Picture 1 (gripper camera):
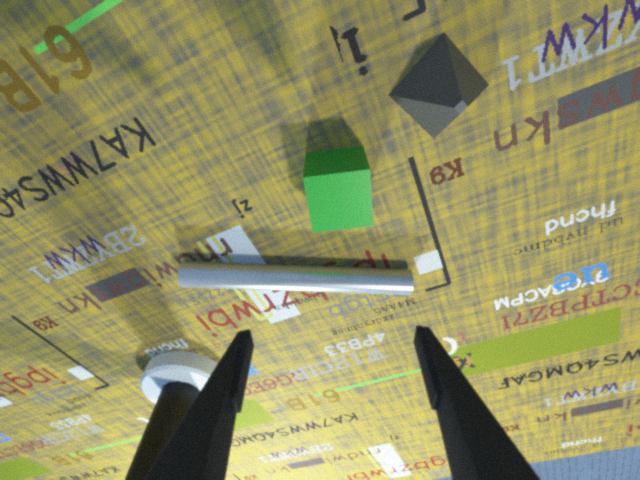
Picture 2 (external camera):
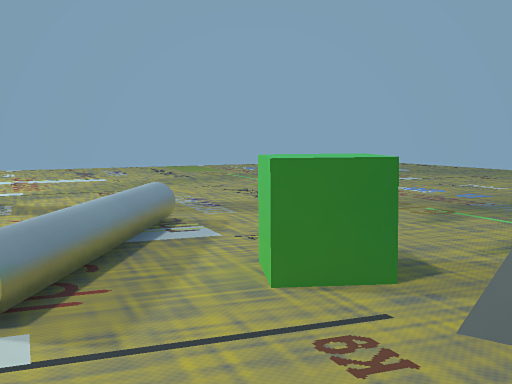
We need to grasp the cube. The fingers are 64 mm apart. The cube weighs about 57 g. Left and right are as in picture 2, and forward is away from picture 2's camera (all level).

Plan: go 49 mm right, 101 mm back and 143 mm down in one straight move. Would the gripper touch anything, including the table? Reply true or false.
true
